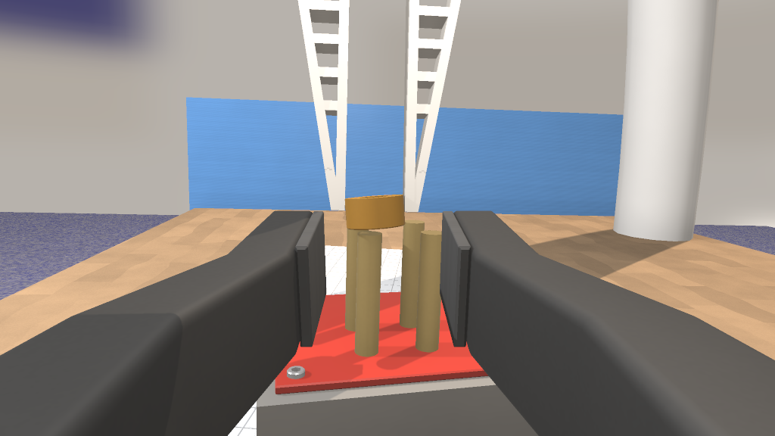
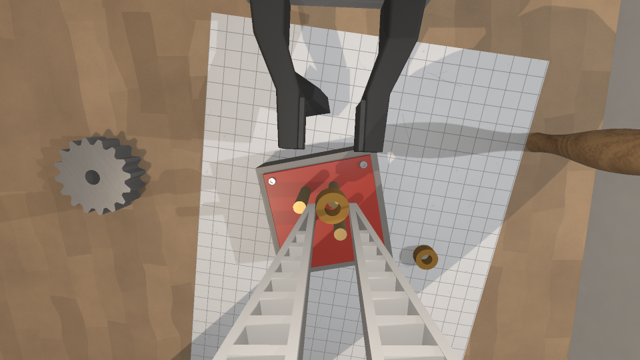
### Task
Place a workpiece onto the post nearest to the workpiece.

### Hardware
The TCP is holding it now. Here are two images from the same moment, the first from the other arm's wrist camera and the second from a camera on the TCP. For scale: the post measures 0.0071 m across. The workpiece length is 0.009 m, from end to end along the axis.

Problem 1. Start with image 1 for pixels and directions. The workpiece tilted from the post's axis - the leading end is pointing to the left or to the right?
Right

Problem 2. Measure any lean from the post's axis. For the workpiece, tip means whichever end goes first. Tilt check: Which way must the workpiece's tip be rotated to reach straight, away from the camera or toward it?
The tip must be rotated 4° away from the camera.

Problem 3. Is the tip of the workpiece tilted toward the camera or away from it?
toward
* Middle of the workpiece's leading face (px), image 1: (376, 226)
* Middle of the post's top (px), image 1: (370, 233)
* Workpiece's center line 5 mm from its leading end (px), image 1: (374, 209)
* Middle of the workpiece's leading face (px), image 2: (331, 202)
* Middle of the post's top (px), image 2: (334, 201)
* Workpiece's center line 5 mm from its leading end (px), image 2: (332, 206)
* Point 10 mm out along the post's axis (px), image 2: (334, 207)
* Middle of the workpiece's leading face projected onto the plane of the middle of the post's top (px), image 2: (331, 201)
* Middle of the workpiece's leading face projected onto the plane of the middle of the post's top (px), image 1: (375, 233)

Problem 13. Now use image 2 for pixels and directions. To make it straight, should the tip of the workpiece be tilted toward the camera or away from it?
The tip should be tilted 5° away from the camera.
